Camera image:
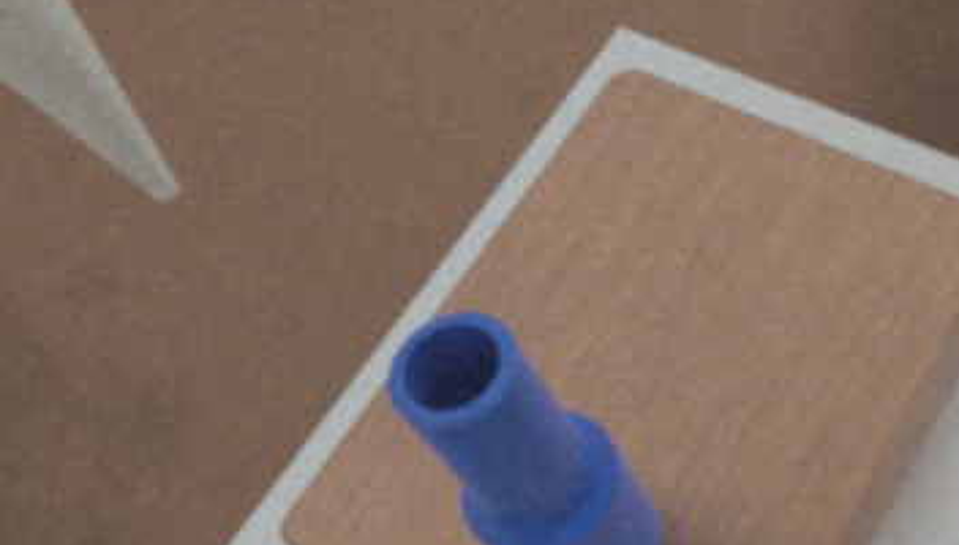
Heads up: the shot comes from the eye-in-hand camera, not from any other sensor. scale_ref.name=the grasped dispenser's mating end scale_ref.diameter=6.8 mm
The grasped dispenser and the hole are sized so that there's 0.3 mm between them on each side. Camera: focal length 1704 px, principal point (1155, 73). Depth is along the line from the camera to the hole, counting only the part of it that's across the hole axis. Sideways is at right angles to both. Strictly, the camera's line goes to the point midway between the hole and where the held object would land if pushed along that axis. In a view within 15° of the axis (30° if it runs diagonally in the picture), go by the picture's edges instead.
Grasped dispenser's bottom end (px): (166, 191)
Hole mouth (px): (451, 366)
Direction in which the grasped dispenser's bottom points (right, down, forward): [0.00, 0.58, 0.82]
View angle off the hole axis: 31°
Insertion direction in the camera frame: [-0.02, 0.56, 0.83]
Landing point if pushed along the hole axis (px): (368, 409)

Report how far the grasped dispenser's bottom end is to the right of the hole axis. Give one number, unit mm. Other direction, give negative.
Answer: -6

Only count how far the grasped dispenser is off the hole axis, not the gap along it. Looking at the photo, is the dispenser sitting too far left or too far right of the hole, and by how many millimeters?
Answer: Too far left, 6 mm

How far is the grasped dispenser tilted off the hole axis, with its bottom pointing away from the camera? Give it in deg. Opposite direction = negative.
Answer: -2

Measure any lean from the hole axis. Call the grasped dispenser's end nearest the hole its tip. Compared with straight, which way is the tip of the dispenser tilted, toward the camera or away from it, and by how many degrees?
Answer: Toward the camera, 2°
